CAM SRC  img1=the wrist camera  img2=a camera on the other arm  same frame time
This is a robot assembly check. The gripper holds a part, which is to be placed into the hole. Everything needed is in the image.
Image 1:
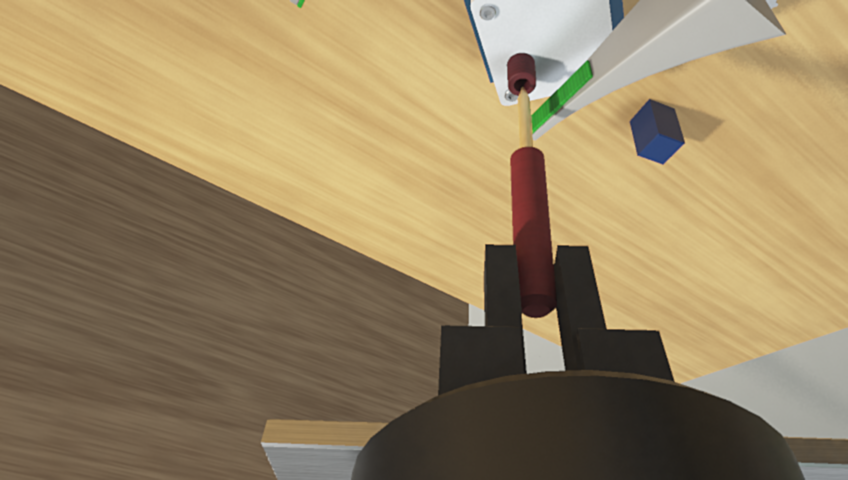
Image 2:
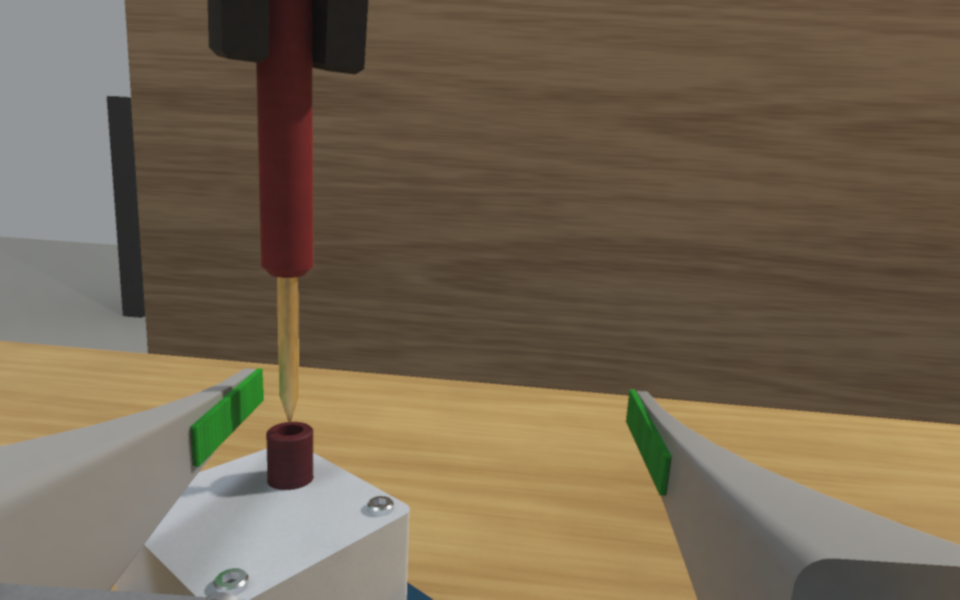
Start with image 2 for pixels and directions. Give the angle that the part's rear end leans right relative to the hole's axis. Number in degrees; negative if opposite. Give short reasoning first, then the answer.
Leading end at (289, 422)
50 mm back along its center line: (286, 211)
If it were straight, that would be at (286, 211)
The difference has a component of 0.0 px left
At about 4.74 px/mm, that's 0.0 / 4.74 = 0.0 mm
Its rear end leans asin(0.0 / 50) = 0° that way
Final answer: 0
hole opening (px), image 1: (522, 85)
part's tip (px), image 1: (523, 87)
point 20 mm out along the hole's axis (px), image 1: (524, 120)
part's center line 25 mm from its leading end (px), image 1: (525, 133)
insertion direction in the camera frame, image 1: [0.07, -0.79, 0.61]
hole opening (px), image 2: (290, 430)
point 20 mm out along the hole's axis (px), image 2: (288, 350)
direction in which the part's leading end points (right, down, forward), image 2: [-0.05, 0.98, 0.21]
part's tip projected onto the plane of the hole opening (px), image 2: (289, 431)
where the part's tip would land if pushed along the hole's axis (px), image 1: (522, 83)
